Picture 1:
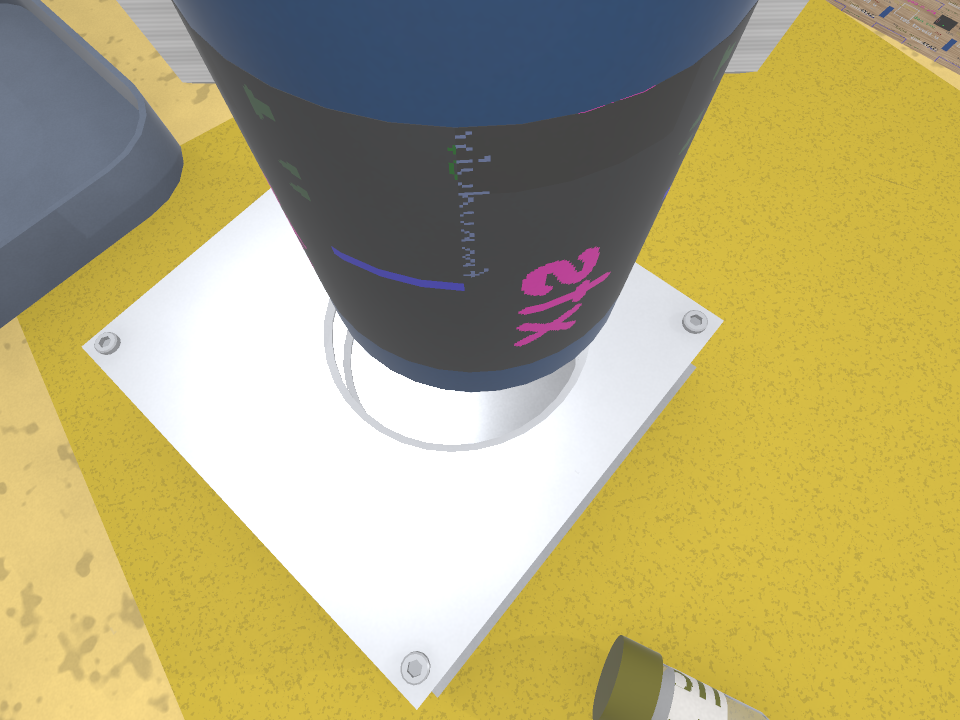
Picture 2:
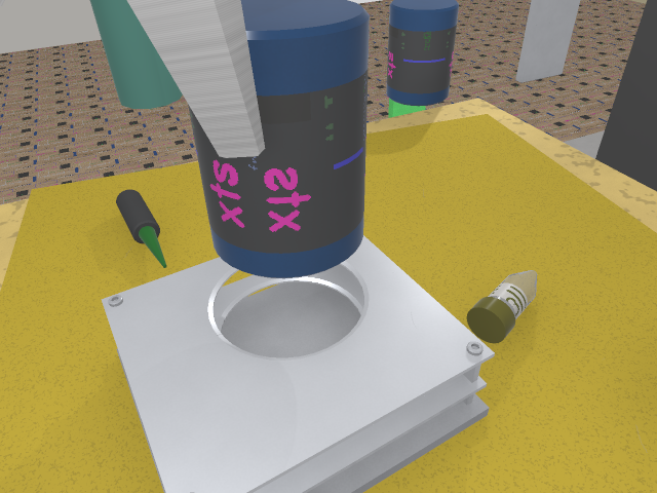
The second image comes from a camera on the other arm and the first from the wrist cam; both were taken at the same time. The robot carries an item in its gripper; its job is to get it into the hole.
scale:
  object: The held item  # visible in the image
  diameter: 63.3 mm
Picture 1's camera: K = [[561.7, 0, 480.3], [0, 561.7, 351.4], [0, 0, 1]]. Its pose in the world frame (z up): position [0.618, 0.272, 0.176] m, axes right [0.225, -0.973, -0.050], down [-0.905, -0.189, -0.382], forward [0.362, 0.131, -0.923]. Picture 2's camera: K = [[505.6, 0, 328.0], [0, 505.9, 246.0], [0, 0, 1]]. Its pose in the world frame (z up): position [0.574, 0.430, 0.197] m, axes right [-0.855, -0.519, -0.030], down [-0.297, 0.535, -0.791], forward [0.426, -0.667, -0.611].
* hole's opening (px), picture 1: [456, 318]
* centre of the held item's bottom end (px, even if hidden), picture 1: [474, 257]
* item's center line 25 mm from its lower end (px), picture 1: [473, 182]
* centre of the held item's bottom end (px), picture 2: [288, 234]
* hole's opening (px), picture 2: [288, 297]
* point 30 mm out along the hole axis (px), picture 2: [283, 244]
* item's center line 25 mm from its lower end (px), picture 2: [285, 182]
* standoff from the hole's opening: 29.9 mm
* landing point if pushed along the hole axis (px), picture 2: [294, 287]
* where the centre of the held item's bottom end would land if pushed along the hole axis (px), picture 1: [481, 317]
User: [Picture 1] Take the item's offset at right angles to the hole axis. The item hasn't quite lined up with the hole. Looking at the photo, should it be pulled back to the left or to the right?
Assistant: It should be pulled back to the left.
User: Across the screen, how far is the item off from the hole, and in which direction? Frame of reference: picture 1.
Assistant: 6.8 mm to the right
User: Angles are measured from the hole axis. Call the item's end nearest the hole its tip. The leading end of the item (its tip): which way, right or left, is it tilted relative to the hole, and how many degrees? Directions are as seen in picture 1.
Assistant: Left, 3°
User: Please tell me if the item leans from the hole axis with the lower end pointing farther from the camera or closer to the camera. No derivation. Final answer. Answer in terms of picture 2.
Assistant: closer
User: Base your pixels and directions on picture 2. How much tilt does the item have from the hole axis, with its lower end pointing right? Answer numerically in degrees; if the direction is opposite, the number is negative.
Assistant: -1
